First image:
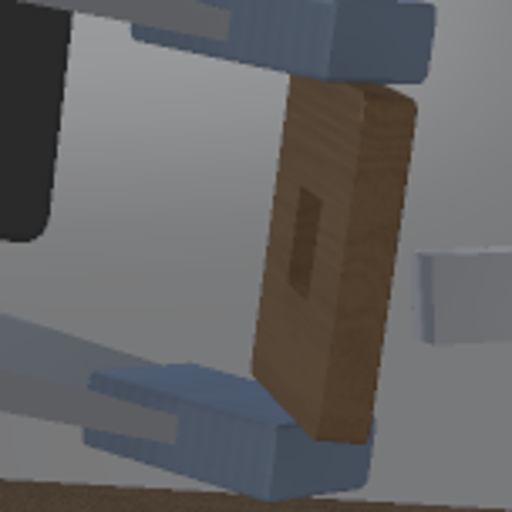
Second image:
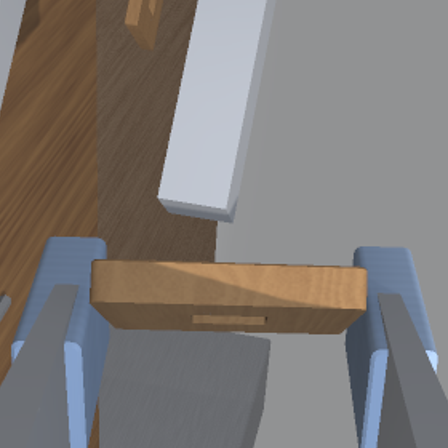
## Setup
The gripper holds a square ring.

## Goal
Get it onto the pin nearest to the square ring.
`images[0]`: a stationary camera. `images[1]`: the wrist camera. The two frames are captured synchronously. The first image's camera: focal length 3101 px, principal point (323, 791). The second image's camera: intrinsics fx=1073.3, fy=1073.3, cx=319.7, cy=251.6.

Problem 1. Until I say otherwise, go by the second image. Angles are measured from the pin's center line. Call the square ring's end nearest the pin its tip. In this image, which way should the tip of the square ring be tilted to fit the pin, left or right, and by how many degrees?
Right, 9 degrees

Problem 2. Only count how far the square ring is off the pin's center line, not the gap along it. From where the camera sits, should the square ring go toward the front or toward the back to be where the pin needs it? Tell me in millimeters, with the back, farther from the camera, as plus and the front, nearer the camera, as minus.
-4.0 mm

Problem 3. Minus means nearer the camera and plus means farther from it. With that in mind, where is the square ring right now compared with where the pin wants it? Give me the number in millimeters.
+4.0 mm

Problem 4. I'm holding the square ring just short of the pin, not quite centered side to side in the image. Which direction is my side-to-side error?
Rightward.

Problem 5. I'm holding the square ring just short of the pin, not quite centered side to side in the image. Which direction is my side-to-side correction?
Leftward.
